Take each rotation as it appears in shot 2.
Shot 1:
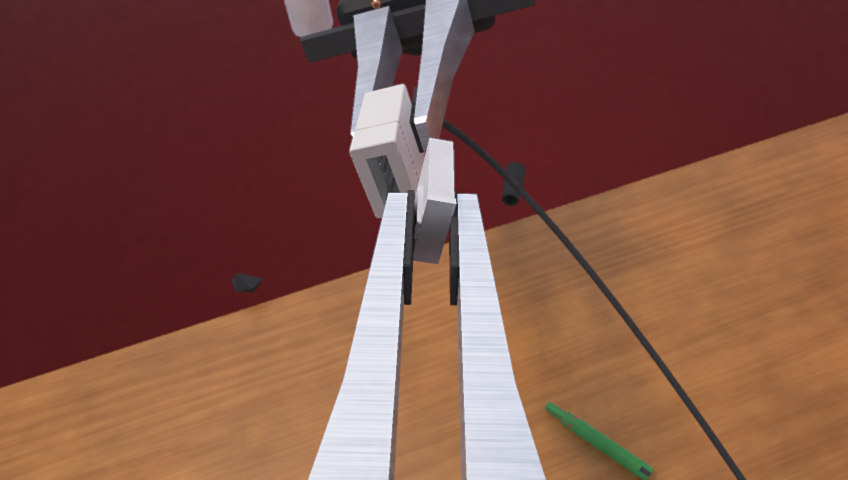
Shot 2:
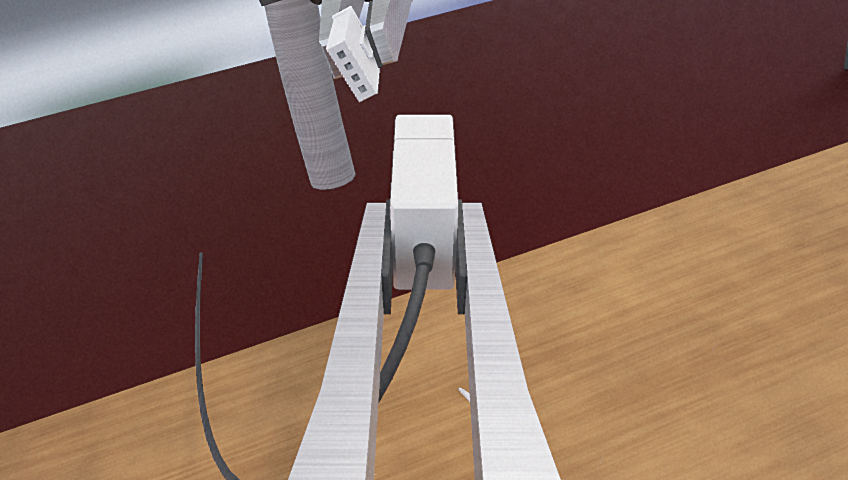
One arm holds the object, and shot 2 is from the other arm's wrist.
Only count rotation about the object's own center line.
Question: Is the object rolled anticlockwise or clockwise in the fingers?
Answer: anticlockwise
